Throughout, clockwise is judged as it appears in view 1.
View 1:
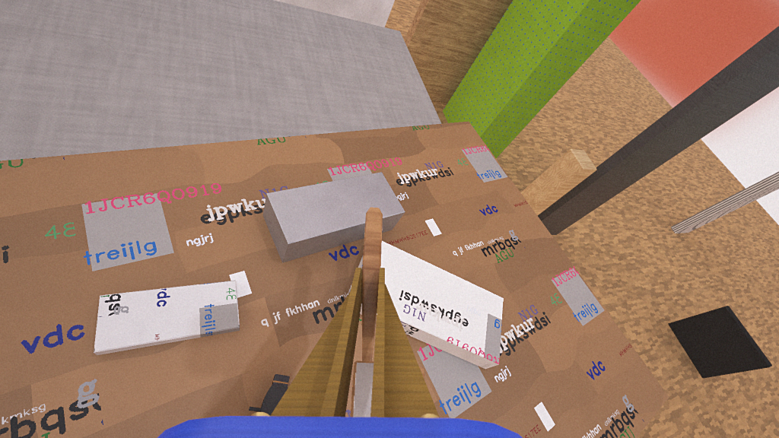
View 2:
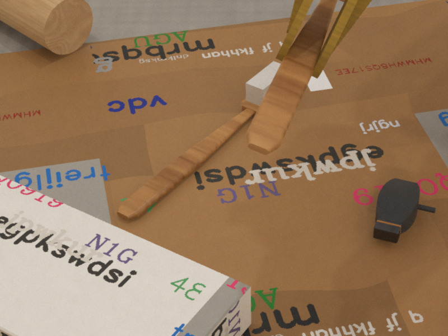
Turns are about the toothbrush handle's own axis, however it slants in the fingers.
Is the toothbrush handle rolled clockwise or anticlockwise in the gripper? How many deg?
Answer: 6 deg clockwise
